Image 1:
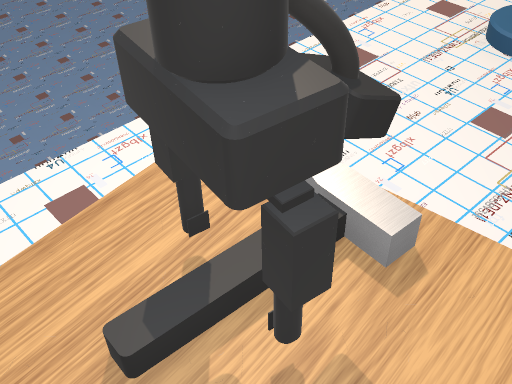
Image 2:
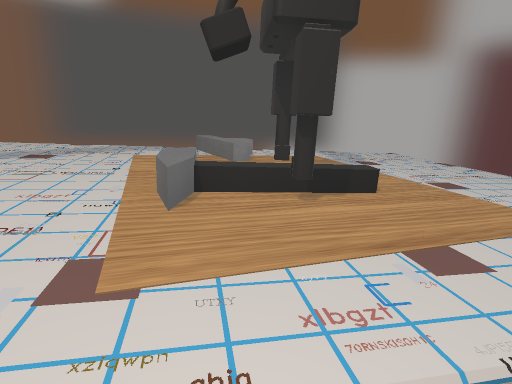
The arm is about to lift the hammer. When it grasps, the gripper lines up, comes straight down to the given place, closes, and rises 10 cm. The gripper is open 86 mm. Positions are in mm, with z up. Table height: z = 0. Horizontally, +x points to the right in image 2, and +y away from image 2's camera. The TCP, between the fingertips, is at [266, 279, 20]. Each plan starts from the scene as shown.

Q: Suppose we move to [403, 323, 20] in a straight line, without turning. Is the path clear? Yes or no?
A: Yes

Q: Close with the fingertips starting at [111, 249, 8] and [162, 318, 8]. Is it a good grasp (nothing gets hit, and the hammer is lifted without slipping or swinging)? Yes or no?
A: No

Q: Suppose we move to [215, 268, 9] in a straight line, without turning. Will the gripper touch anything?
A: No.

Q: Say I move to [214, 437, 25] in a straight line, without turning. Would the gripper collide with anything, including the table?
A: Yes.
